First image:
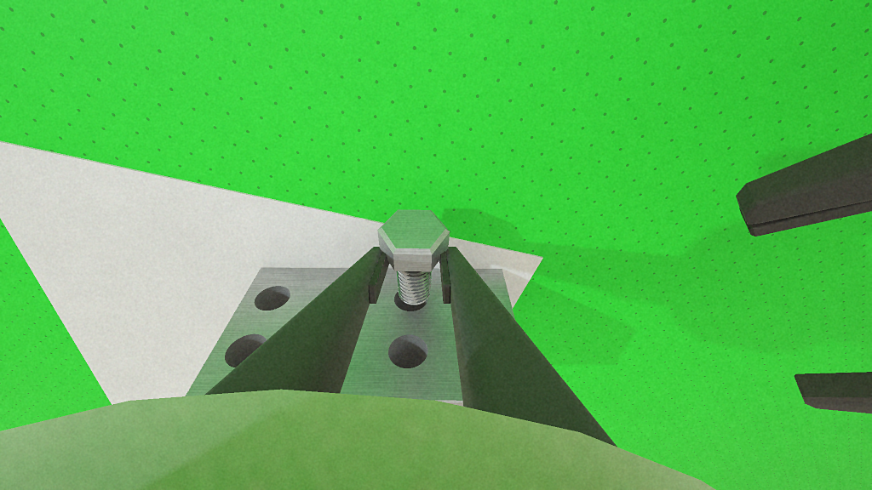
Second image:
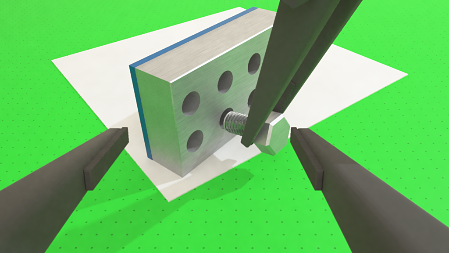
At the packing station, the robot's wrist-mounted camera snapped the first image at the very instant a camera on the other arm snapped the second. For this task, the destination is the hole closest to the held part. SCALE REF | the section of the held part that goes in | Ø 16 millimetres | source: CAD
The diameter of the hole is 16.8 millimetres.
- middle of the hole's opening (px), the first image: x=411, y=298
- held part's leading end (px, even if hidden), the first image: x=414, y=292
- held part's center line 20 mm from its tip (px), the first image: x=414, y=266
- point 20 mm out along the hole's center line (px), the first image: x=410, y=268
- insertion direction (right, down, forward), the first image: [-0.01, 0.79, 0.61]
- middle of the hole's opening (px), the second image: x=226, y=118
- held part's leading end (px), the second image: x=229, y=121
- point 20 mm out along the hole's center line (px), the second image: x=248, y=127
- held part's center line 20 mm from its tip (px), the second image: x=251, y=127
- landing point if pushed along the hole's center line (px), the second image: x=225, y=119
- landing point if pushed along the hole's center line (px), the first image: x=414, y=298

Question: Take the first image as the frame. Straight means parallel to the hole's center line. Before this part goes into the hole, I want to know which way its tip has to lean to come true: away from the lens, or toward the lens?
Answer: Toward the lens

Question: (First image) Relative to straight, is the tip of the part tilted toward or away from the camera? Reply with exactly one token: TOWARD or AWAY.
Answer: AWAY

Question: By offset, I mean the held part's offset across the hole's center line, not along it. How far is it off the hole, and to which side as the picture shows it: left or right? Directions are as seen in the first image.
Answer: 1.7 mm to the right

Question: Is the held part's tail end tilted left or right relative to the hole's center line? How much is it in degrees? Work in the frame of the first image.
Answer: 0°
